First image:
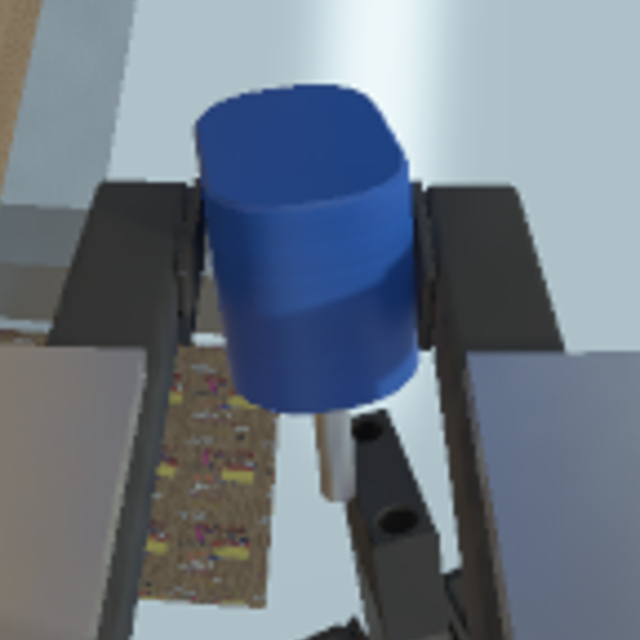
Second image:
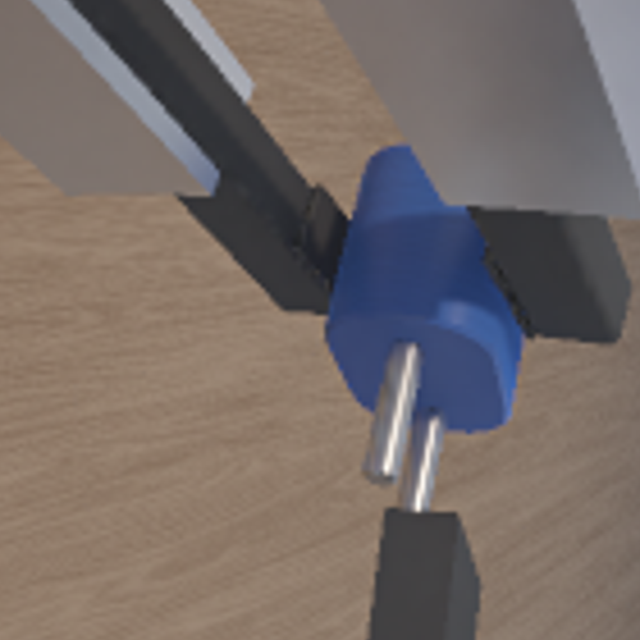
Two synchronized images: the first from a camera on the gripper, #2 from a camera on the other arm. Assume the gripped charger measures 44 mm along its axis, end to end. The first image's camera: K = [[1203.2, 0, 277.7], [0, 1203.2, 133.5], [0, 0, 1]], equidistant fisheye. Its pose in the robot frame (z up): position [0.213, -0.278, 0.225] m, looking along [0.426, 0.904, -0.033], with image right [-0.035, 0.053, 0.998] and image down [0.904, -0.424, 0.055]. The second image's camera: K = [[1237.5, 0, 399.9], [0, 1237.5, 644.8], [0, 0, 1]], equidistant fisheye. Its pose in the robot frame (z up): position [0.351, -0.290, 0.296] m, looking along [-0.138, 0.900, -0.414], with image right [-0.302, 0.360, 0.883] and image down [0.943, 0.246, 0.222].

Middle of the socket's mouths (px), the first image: (380, 472)
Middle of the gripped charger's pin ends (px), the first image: (326, 447)
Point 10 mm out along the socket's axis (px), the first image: (371, 414)
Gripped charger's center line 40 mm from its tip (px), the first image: (298, 170)
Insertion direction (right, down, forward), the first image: [0.16, 0.90, 0.41]
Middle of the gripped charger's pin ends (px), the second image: (394, 509)
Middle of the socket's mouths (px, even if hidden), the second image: (437, 547)
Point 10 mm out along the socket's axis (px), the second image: (446, 470)
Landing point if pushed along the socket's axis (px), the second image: (388, 547)
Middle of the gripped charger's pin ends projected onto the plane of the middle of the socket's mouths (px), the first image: (331, 476)

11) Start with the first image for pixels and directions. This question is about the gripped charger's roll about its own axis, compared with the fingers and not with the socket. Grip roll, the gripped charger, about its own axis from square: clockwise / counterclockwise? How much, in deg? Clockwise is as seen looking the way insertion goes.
Counterclockwise, 9°

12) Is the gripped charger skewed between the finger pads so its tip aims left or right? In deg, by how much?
Right, 6°

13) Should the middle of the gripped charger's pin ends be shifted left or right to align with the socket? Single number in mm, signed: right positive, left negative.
6.4

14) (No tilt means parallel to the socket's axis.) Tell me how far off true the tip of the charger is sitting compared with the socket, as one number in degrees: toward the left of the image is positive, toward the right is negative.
4°

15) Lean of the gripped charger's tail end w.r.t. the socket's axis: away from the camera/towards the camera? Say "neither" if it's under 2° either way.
neither
